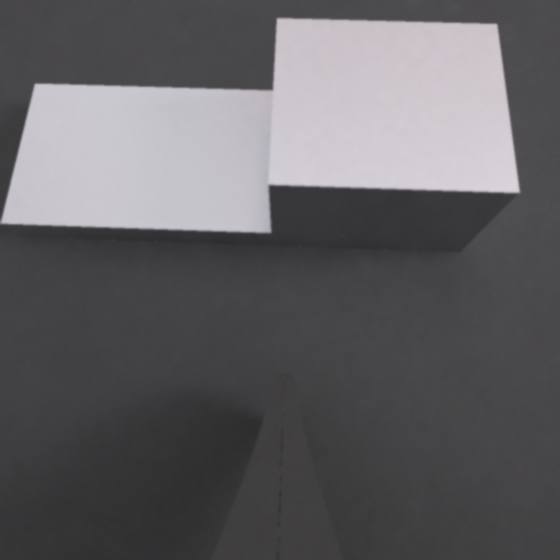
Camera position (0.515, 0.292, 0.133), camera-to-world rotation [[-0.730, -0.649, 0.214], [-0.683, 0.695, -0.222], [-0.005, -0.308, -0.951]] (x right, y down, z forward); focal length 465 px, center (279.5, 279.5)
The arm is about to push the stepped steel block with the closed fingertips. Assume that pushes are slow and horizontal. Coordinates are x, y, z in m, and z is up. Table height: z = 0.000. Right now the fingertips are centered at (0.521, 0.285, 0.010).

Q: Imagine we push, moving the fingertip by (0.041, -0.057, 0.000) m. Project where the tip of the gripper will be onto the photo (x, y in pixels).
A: (314, 160)

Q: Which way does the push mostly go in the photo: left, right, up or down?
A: up

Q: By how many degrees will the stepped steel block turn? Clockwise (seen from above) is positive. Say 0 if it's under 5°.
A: 0
